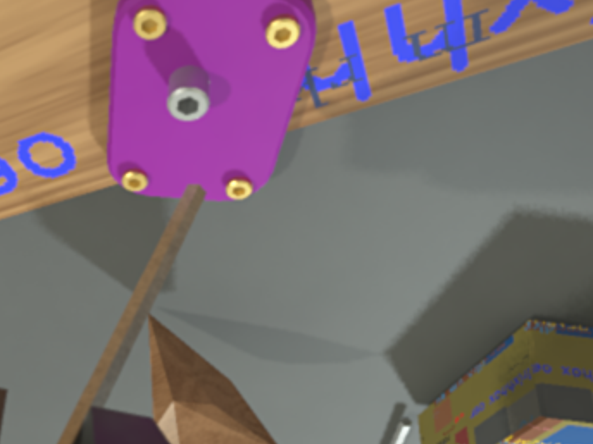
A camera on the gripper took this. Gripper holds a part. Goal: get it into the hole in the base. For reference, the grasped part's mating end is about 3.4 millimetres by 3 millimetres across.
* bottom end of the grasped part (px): (195, 191)
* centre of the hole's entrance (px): (187, 106)
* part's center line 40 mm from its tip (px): (89, 408)
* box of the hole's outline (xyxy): [176, 96, 199, 115]
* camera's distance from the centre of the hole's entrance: 12.8 cm
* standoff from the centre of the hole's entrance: 18.6 mm
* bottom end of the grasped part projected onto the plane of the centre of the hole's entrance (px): (200, 98)

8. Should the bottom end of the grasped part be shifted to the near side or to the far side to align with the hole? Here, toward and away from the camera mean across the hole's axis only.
far side

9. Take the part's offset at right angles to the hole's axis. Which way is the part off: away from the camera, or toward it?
toward

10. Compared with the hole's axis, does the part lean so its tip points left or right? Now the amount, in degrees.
right, 17 degrees

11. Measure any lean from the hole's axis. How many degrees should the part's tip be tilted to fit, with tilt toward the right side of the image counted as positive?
-17°

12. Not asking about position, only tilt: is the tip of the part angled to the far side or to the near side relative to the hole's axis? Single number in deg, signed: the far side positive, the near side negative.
8

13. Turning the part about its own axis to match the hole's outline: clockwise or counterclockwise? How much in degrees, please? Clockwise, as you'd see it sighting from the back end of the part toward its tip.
counterclockwise, 11 degrees

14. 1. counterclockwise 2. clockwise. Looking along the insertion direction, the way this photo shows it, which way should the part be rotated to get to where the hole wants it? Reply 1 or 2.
1
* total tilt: 18 degrees
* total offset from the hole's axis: 2.3 mm
